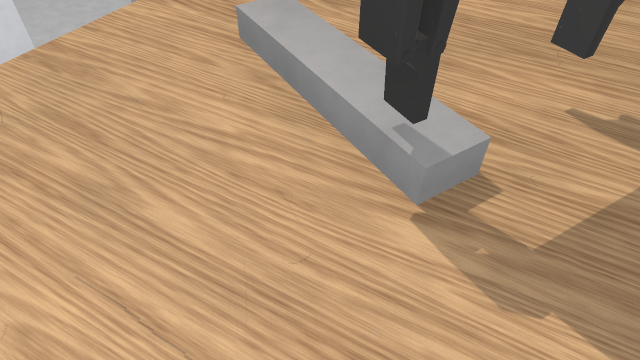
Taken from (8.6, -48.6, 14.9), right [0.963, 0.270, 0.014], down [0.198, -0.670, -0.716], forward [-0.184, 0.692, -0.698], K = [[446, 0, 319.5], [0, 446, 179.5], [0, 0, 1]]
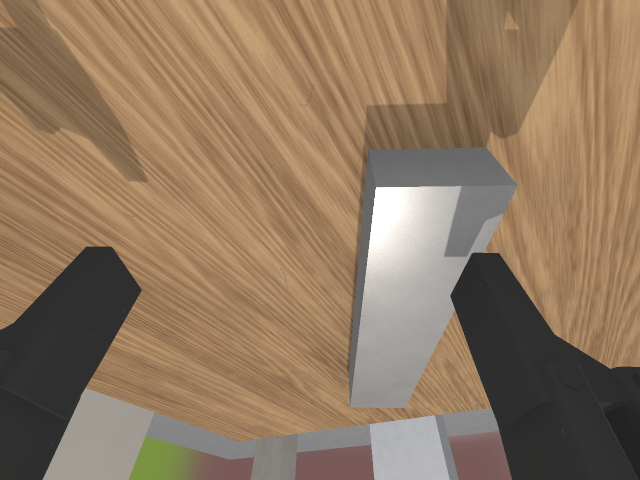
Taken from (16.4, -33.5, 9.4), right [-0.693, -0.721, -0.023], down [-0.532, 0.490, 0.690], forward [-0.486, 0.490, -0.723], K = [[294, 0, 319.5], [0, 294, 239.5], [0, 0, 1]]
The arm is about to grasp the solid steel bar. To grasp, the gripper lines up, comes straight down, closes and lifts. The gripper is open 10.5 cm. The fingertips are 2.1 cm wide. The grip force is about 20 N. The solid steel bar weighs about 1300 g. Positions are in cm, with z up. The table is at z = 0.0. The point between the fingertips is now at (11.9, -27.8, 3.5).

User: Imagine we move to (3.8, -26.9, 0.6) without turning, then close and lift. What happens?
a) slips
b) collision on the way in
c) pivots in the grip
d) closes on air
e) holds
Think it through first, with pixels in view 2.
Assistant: Open fingertips: (300, 309) and (497, 313)
Their height above the table: 0.6 cm
Way in: clear.
The fingers overlap it by 1.7 cm from their tips.
Width at the pads: 3.9 cm
Once gripped, the pads press on it head-on.
Weight: about 1300 g
Center of mass: (393, 325), 0.5 cm horizontally from the middle of where it's gripped
The pads can hold that.
Answer: e

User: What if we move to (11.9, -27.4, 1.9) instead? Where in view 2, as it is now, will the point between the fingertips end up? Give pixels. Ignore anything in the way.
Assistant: (290, 243)

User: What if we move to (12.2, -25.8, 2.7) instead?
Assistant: (251, 275)

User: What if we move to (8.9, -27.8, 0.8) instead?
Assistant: (349, 258)

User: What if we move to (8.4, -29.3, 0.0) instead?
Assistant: (383, 234)

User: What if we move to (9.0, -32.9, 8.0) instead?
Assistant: (603, 429)
